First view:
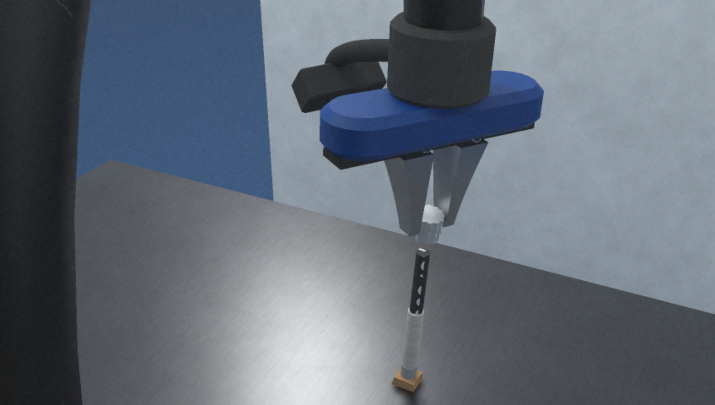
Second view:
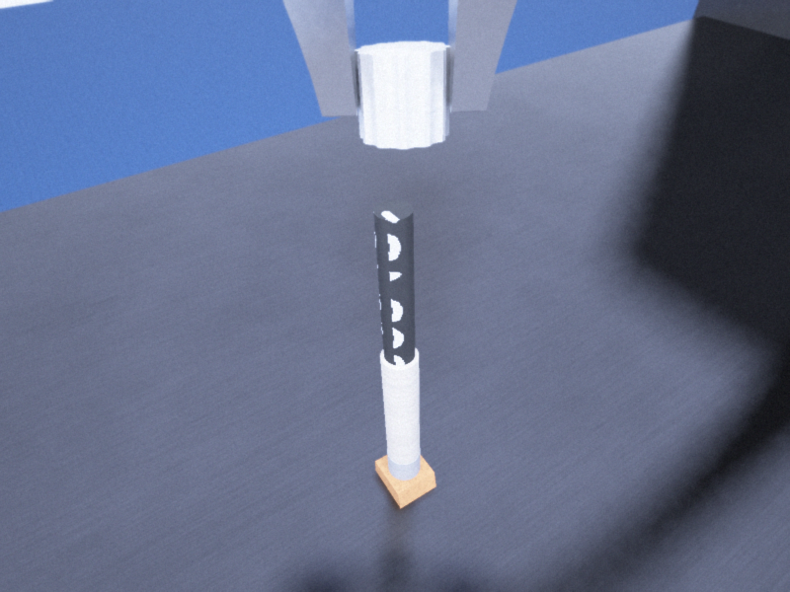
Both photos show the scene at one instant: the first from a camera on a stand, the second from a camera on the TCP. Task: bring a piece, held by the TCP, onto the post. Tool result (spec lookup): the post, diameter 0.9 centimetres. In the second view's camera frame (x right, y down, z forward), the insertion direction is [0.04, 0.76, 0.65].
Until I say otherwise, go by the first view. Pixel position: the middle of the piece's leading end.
(424, 235)
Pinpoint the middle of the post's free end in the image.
(423, 252)
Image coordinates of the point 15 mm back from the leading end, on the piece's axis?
(429, 216)
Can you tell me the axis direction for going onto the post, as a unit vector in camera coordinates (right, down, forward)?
[-0.06, 0.86, 0.51]
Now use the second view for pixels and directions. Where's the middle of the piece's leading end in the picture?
(404, 135)
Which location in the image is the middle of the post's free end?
(393, 209)
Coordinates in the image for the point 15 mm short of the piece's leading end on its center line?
(402, 57)
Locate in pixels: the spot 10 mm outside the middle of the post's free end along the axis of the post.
(391, 168)
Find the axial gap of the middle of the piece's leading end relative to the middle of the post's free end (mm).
15.8 mm
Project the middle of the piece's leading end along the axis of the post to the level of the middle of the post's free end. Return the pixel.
(406, 201)
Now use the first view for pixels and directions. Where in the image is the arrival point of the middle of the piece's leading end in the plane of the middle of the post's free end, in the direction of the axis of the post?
(422, 256)
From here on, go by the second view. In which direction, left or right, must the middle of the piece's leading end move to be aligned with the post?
Left
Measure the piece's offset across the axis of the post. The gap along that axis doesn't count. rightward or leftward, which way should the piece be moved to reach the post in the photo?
leftward
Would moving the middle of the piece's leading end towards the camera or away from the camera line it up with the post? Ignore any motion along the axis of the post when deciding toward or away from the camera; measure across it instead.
Towards
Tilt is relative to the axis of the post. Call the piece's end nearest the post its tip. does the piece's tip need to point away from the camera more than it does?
yes
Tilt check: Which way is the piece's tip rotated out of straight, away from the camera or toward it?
The tip is rotated 7.4° toward the camera.
